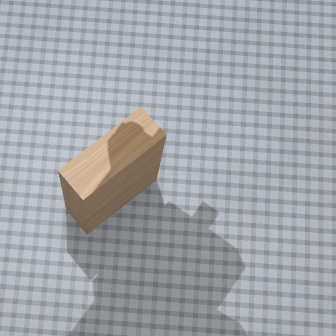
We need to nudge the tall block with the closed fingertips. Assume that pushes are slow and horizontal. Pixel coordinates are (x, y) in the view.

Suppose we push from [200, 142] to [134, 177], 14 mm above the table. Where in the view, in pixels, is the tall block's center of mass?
[112, 175]

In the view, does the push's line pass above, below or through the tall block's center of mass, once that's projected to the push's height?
Through it

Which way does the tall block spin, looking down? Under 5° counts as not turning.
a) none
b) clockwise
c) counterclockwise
a
